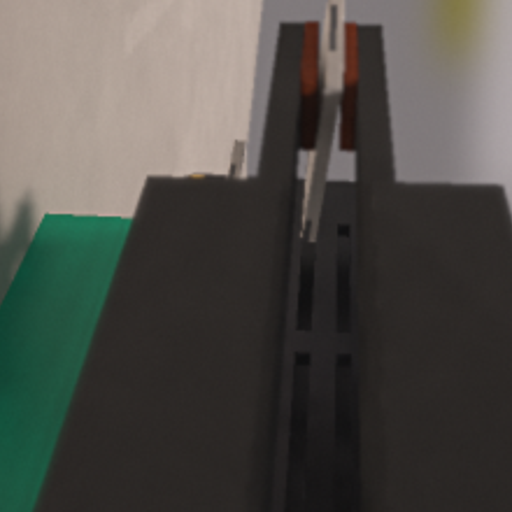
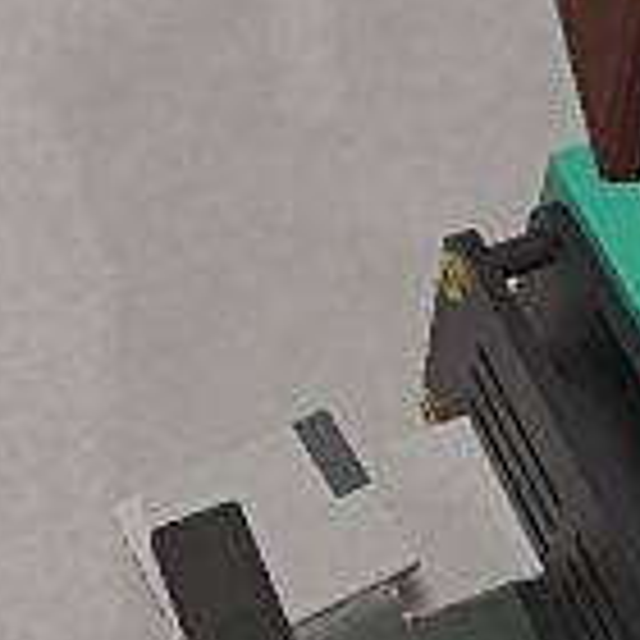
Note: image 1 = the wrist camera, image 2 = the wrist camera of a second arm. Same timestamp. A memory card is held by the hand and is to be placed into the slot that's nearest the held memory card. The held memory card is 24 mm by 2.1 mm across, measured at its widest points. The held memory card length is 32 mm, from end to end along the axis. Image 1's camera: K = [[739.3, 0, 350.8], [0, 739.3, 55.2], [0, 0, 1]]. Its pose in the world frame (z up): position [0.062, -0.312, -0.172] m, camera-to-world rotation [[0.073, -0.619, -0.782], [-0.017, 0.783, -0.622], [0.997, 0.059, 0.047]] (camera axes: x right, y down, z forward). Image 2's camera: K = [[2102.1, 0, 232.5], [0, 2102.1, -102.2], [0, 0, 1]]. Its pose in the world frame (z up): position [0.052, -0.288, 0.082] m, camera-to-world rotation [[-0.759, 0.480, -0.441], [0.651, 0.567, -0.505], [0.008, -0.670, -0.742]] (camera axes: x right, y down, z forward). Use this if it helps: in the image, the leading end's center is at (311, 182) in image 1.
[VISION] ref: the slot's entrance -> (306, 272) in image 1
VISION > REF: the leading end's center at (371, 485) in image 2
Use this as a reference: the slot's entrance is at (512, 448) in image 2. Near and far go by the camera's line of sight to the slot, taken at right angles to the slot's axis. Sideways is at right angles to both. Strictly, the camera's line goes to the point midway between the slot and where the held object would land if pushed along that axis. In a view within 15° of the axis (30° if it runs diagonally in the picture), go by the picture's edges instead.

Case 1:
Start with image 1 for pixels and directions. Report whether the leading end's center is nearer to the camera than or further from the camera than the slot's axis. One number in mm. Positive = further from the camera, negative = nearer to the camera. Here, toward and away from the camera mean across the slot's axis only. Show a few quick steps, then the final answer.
Image 1: leading end at (311, 182), slot at (306, 272)
Image 2: leading end at (371, 485), slot at (512, 448)
Let g be the gap along the axis, d the offset away from image 1's camera, and s the offset to the right in image 1
s ≈ -0.1 mm
In image 1 it looks 14.2 mm out along the axis: 0.67 g + 0.74 d = 14.2
In image 2 it looks 18.8 mm out along the axis: 0.96 g + 0.11 d - 0.26 s = 18.8
Solving: g = 19.4 mm, d = 1.7 mm
Final answer: 1.7

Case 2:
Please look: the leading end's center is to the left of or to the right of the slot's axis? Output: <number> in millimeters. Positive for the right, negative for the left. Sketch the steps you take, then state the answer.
Leading end at (311, 182), slot at (306, 272)
Gap along the axis ≈ 19.4 mm
Pushed straight in, it lands at (306, 264)
Its miss has a component of 0.8 px to the left
Scale that way ≈ 5.66 px/mm
Offset = 0.8 / 5.66 = 0.1 mm
Final answer: -0.1

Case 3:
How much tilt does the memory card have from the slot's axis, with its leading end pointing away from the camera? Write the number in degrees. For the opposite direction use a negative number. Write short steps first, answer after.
Leading end at (311, 182)
30 mm back along its center line: (334, 39)
If it were straight, that would be at (321, 22)
The difference has a component of 13.9 px nearer to the camera
At about 3.53 px/mm, that's 13.9 / 3.53 = 3.9 mm
Its back end leans asin(3.9 / 30) = 7° that way, so its leading end points further from the camera
Final answer: 7

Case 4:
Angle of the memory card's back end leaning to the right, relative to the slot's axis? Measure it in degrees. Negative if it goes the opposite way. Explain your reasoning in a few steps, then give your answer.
Leading end at (311, 182)
30 mm back along its center line: (334, 39)
If it were straight, that would be at (321, 22)
The difference has a component of 13.6 px to the right
At about 7.11 px/mm, that's 13.6 / 7.11 = 1.9 mm
Its back end leans asin(1.9 / 30) = 4° that way, so its leading end points to the left
Final answer: 4

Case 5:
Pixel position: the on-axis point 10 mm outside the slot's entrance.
(309, 231)

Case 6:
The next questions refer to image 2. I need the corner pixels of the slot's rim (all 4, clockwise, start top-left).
(474, 365), (555, 526), (553, 535), (472, 375)

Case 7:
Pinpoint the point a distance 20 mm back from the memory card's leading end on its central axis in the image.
(236, 550)

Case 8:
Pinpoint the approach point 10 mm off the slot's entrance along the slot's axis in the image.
(443, 473)

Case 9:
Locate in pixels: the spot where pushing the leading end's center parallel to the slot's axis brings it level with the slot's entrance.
(506, 437)
